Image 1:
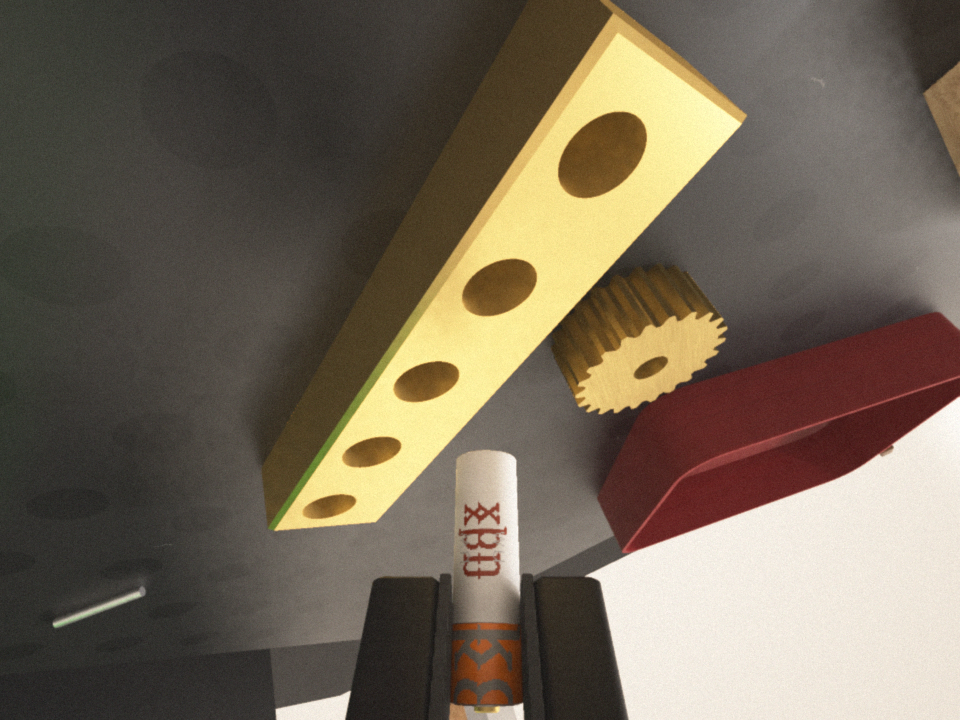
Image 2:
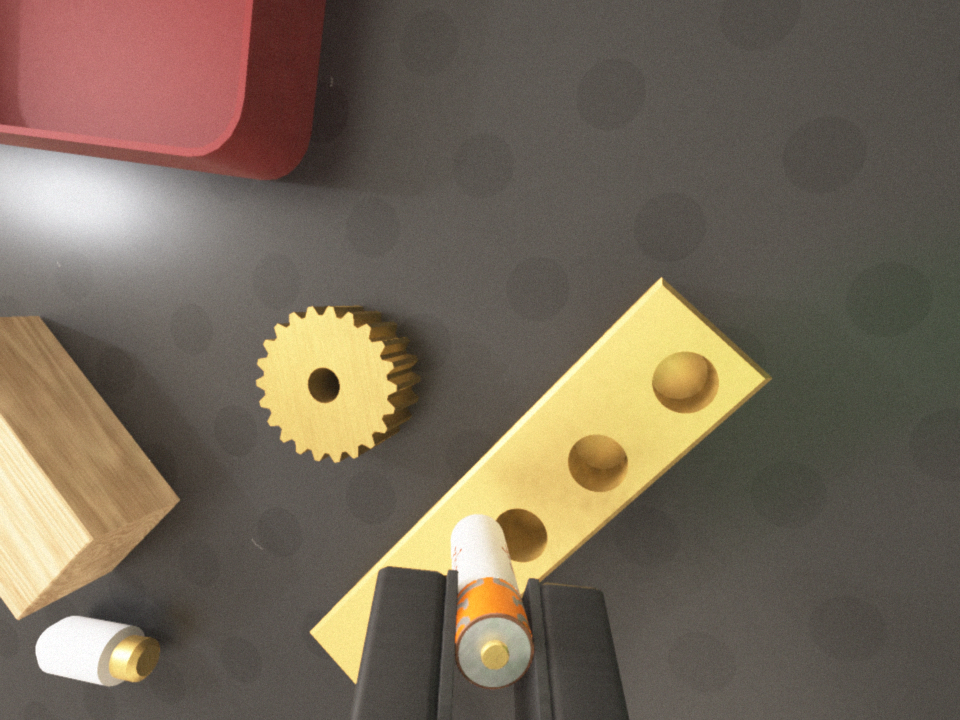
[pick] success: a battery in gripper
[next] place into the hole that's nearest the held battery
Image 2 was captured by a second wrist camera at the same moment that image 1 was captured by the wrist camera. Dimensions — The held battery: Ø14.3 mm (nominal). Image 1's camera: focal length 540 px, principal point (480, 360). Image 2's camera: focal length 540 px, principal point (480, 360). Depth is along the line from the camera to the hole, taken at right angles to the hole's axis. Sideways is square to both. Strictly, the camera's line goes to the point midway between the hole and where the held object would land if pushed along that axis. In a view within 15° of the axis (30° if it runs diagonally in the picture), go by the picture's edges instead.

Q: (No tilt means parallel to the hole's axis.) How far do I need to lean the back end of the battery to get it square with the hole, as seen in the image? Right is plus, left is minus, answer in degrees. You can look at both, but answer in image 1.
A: 19°
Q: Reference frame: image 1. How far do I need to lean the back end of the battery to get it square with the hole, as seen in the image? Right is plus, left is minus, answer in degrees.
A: 19°
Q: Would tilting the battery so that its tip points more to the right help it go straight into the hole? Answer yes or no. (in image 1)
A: no
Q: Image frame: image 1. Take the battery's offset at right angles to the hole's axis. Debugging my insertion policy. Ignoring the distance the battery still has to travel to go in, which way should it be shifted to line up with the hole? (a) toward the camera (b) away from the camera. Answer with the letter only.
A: a
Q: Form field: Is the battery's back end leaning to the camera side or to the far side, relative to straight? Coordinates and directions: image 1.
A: The back end leans 3° to the far side.
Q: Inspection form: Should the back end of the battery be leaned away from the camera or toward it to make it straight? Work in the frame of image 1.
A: The back end should be leaned 3° toward the camera.
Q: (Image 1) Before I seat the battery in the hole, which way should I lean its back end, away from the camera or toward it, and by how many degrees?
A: Toward the camera, by 3 degrees.
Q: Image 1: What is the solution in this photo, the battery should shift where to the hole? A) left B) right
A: A
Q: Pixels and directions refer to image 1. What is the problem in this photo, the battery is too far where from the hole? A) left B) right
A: B
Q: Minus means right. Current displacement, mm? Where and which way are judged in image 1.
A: -7.5 mm
